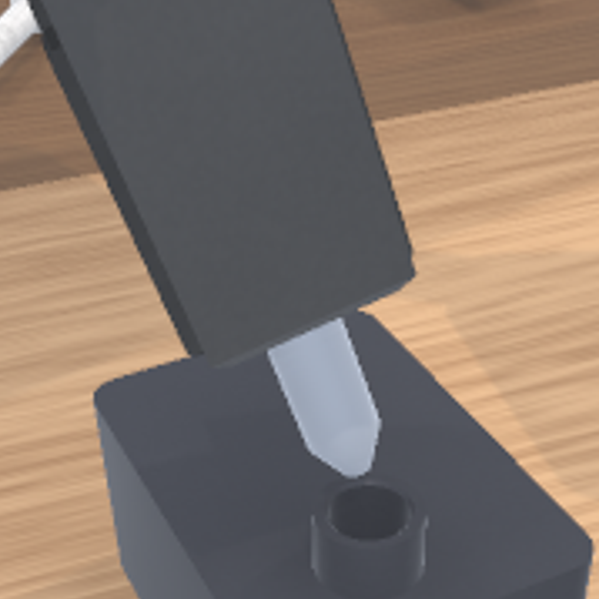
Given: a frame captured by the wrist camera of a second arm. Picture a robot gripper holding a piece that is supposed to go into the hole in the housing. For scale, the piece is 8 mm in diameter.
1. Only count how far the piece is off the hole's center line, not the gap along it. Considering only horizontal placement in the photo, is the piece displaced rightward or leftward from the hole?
It's displaced leftward.

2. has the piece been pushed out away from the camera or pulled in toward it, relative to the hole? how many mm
pushed out away from the camera, 2.9 mm

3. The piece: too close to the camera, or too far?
Too far

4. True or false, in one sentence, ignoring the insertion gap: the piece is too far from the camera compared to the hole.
True, it is too far from the camera.

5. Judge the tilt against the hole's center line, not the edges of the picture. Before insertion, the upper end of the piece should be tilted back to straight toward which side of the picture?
Right

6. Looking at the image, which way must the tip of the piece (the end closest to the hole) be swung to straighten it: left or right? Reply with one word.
left
